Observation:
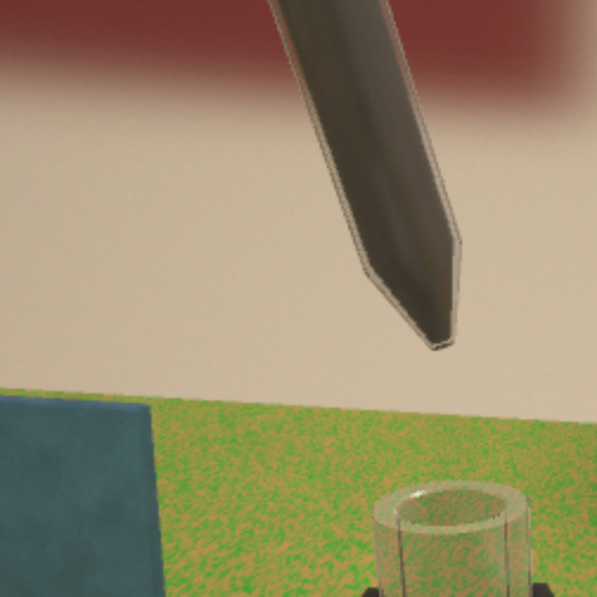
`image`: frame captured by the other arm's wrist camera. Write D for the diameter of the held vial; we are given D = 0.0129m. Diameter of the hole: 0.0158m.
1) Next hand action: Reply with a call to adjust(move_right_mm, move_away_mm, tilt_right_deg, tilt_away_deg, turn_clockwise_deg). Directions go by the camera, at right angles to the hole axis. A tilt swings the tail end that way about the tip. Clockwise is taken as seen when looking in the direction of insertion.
adjust(-0.1, 6.7, 15, -1, 0)
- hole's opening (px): [451, 505]
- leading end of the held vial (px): [443, 346]
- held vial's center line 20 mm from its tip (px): [391, 189]
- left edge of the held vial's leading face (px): [431, 350]
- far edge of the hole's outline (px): [450, 487]
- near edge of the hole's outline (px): [452, 524]
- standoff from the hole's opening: 24.1 mm
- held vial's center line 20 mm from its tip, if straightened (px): [433, 182]
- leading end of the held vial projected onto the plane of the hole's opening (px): [453, 521]
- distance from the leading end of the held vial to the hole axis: 6.7 mm
